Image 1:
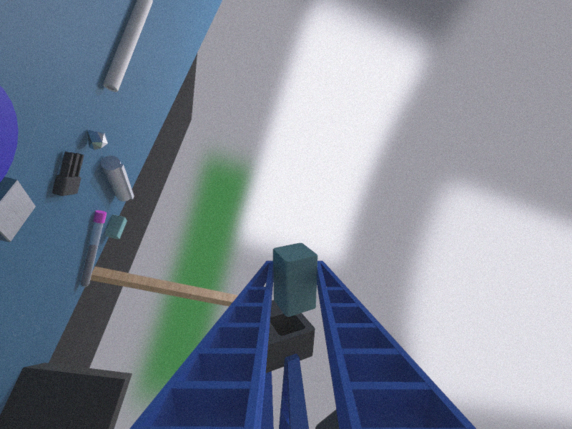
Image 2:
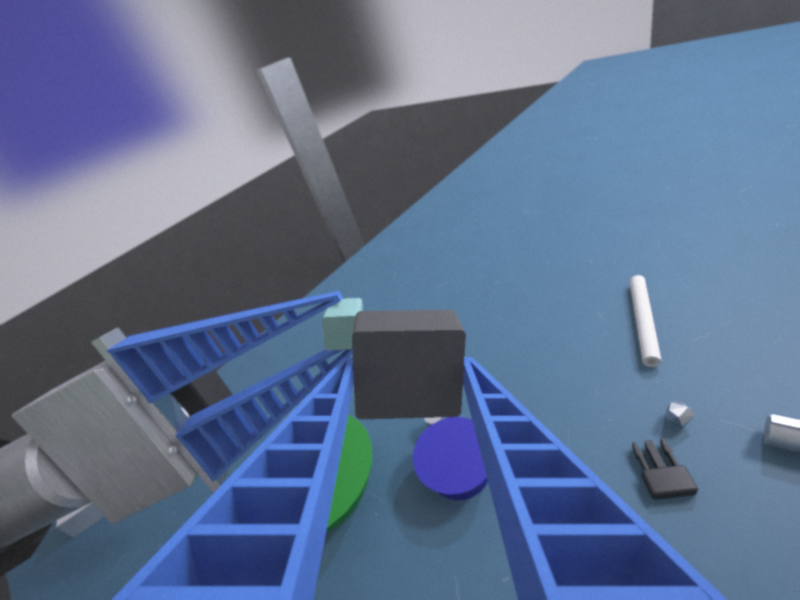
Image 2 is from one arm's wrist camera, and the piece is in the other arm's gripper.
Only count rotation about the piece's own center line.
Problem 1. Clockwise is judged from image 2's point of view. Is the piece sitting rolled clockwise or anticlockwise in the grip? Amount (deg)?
clockwise, 26 deg
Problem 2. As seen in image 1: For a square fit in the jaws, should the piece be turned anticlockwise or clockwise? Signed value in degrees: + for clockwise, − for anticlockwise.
26
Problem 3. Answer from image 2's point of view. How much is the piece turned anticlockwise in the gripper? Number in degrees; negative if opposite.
-26
